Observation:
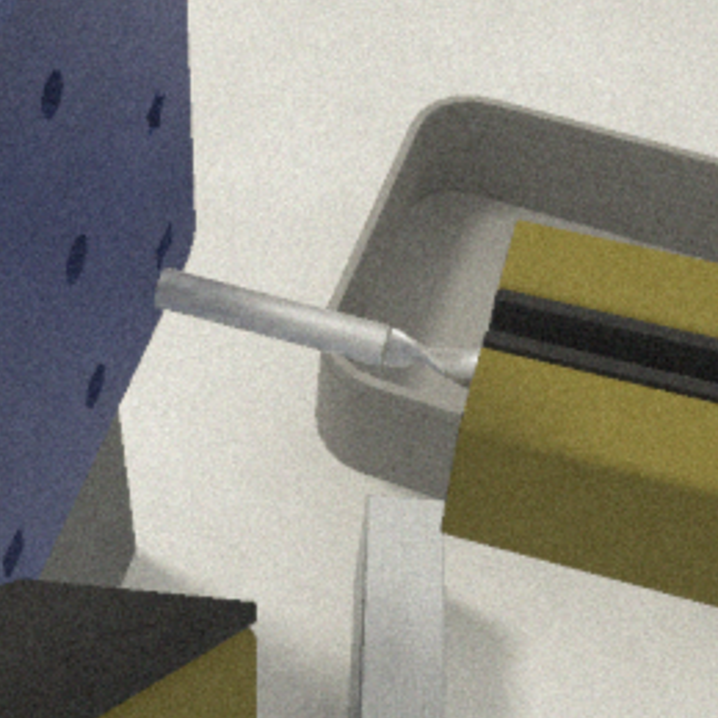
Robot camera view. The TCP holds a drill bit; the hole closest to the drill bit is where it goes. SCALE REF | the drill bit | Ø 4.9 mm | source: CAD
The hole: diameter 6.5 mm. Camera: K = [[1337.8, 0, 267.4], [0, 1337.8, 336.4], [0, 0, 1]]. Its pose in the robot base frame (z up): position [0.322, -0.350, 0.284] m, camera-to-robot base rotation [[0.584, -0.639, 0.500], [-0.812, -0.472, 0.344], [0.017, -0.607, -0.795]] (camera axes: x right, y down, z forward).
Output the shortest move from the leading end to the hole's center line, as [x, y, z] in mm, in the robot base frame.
[0.7, 0.2, 0.0]

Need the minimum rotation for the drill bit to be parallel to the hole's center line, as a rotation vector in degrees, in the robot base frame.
[0, 0, 0]

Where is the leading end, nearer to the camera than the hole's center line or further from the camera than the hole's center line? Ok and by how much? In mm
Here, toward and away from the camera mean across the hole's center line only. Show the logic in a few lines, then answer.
Leading end at (158, 286), hole at (76, 259)
Gap along the axis ≈ 10.8 mm
Pushed straight in, it lands at (74, 264)
Its miss has a component of 1.1 px nearer to the camera
Scale that way ≈ 2.67 px/mm
Offset = 1.1 / 2.67 = 0.4 mm
Final answer: 0.4 mm nearer

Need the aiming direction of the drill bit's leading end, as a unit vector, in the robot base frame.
[-0.31, 0.95, 0.00]

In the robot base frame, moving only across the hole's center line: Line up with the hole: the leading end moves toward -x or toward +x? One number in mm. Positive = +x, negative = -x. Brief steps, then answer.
Move toward the bottom of the picture ≈ -0.6 mm, along [-0.76, -0.25, -0.61]
Move further from the camera ≈ 0.4 mm, along [0.58, 0.19, -0.80]
x: -0.6 × -0.76 + 0.4 × 0.58 = 0.7 mm
Final answer: 0.7

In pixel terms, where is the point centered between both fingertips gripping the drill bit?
(478, 375)

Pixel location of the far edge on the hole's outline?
(84, 261)

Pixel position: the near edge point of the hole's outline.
(68, 257)

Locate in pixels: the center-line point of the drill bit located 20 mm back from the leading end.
(318, 328)

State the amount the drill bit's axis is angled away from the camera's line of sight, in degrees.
75

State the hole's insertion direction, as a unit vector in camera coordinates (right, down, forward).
[-0.95, -0.25, 0.17]

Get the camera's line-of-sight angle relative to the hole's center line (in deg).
71

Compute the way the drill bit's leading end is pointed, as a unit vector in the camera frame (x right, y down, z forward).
[-0.95, -0.25, 0.17]

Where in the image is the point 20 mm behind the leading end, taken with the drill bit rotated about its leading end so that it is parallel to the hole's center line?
(318, 328)

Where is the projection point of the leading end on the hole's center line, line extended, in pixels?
(160, 281)
